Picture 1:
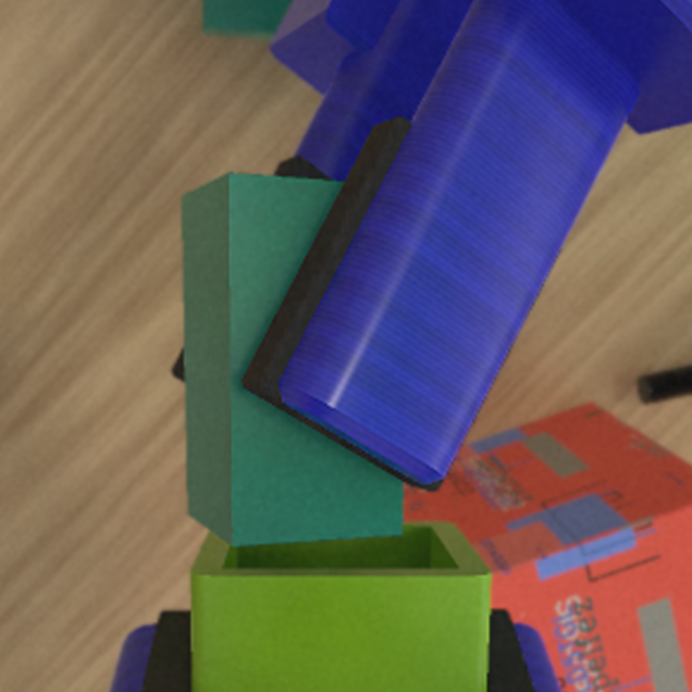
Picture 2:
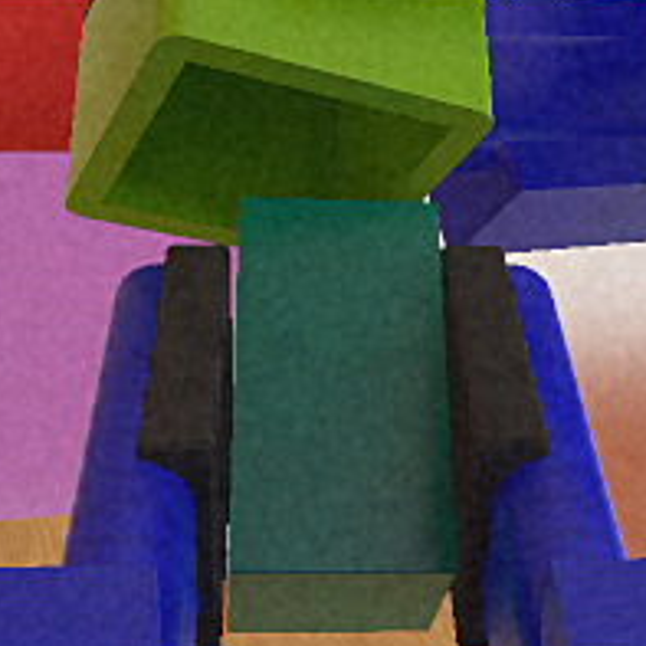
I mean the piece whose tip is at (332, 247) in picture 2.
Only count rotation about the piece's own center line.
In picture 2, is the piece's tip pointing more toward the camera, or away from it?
Away
